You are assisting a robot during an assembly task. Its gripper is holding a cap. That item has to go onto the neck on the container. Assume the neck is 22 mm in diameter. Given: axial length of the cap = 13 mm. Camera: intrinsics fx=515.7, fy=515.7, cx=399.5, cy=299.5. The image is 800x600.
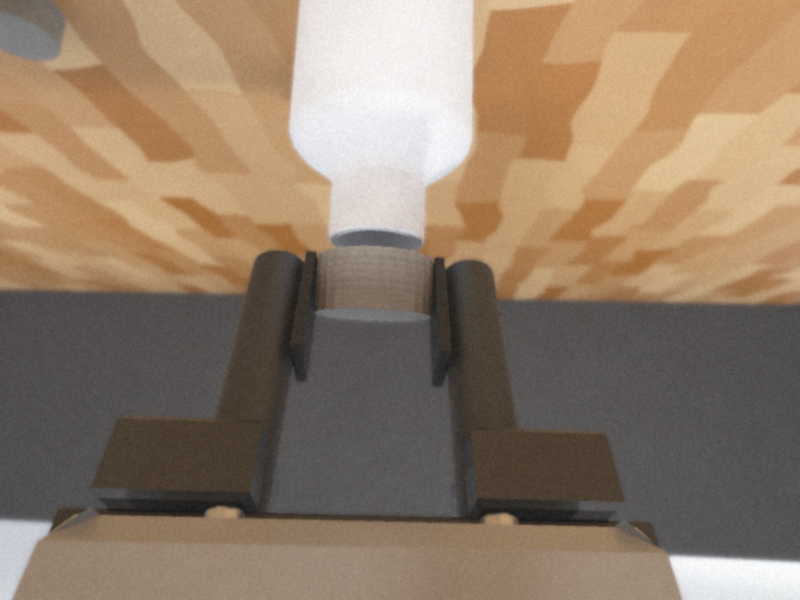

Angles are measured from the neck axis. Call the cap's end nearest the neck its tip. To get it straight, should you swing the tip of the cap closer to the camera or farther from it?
farther
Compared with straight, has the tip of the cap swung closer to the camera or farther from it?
closer
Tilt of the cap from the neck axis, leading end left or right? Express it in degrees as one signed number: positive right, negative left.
0
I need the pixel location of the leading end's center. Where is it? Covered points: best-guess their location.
[375, 259]
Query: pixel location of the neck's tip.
[376, 243]
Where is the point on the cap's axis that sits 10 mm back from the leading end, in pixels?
[373, 302]
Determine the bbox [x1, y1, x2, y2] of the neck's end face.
[330, 227, 421, 256]
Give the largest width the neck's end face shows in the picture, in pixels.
92 px
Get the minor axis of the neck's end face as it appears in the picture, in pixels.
28 px
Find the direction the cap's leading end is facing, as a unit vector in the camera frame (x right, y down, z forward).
[0.04, -0.99, 0.14]
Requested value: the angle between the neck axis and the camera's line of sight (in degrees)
72°
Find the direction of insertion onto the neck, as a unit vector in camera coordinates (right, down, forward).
[0.03, -0.98, 0.20]
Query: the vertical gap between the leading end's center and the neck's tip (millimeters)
4.0 mm
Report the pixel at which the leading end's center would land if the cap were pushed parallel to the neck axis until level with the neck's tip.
[376, 242]
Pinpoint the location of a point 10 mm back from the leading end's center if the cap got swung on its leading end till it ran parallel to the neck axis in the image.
[373, 302]
